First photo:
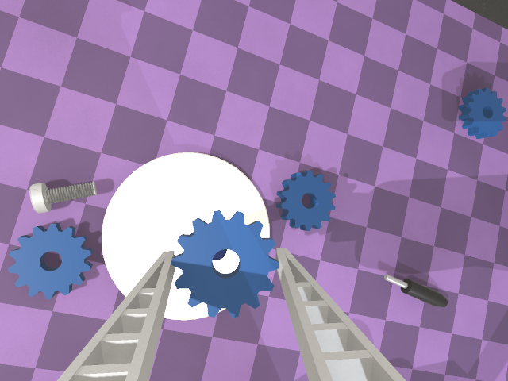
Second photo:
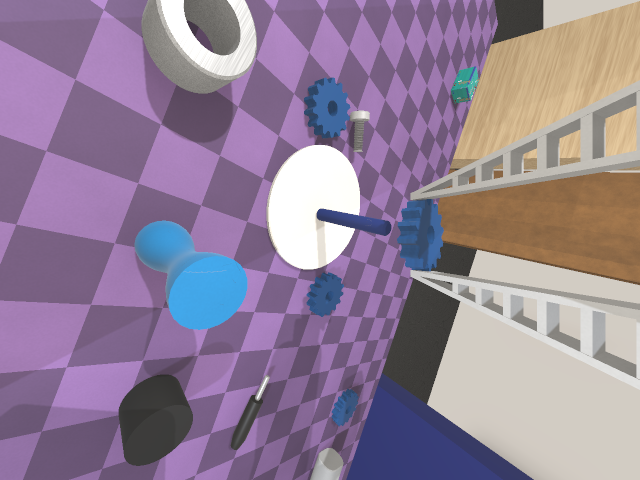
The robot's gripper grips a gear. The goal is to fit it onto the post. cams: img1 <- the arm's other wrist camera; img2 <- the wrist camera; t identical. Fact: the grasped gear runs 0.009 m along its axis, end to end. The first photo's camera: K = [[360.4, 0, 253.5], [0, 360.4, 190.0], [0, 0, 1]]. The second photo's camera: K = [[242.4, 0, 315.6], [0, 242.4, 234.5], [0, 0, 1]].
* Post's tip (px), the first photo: (216, 249)
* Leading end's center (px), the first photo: (225, 260)
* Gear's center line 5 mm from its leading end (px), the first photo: (225, 262)
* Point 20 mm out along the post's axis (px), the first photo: (227, 255)
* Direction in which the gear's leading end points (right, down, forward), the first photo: [-0.09, 0.06, 0.99]
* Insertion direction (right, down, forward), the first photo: [-0.29, 0.05, 0.96]
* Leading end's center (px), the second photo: (413, 234)
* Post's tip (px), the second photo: (388, 228)
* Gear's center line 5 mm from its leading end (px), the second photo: (422, 234)
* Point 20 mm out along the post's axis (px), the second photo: (420, 235)
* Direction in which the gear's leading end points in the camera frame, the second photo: [-0.70, 0.00, 0.71]
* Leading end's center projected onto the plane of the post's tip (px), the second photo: (386, 229)
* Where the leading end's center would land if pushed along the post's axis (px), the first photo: (217, 255)
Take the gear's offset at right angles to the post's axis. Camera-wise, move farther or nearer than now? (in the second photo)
Farther
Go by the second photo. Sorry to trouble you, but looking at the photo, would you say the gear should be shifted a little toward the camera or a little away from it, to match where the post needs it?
away
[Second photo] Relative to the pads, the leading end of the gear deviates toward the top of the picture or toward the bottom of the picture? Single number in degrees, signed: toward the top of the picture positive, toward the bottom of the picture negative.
0
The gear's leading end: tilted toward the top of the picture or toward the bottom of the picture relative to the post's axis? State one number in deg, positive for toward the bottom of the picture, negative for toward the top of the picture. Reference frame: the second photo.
12
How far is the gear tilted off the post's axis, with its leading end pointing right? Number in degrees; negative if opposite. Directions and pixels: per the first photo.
12
